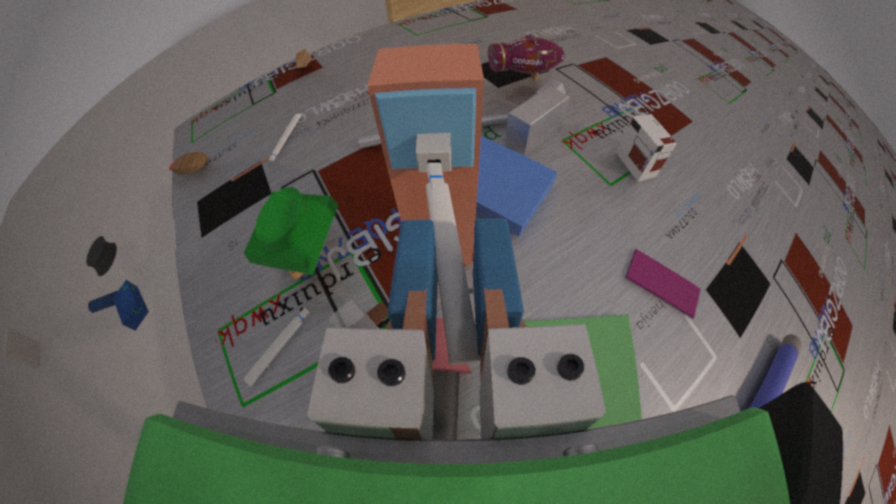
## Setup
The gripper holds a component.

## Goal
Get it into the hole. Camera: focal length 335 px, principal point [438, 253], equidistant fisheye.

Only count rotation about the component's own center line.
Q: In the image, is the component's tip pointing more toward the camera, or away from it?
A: Away
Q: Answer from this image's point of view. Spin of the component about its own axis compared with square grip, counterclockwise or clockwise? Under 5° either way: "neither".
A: Clockwise
